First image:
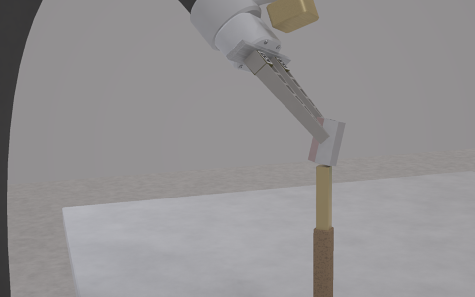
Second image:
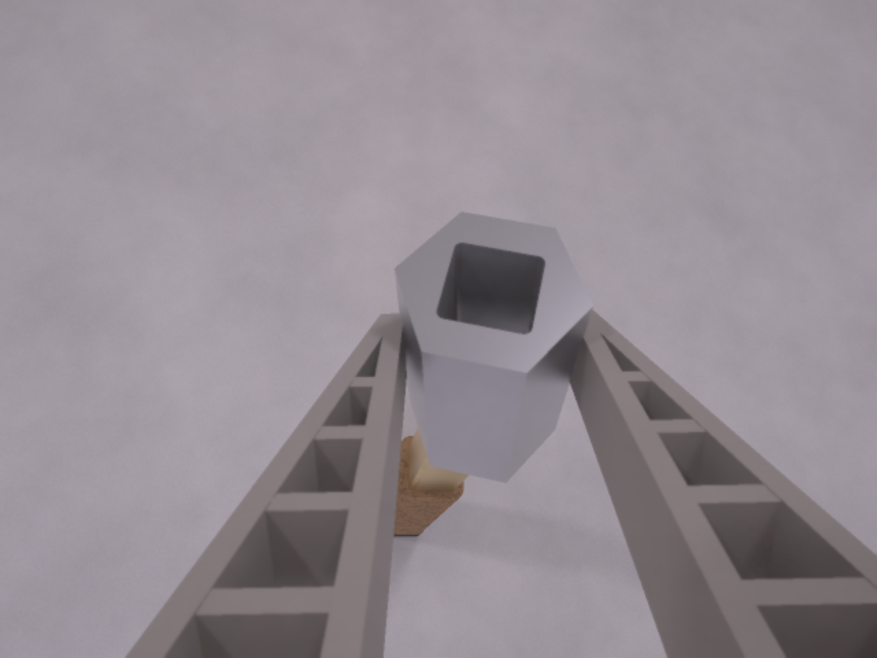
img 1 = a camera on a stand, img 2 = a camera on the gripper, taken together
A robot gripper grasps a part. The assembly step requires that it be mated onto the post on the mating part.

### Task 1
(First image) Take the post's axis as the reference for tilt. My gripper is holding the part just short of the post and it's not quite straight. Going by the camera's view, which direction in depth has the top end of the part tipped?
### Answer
Away from the camera
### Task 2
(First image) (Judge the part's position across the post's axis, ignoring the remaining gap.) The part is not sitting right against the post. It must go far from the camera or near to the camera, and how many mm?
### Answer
Far from the camera, by 0.9 mm.
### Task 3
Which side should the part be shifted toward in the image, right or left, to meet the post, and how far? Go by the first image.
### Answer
Right, 2.1 mm
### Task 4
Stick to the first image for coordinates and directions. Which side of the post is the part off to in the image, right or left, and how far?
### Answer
Left, 2.1 mm
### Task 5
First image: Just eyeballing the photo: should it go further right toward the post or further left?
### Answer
It should go further right.
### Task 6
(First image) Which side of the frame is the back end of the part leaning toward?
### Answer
Right
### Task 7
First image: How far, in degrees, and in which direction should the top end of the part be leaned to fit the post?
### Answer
12° to the left
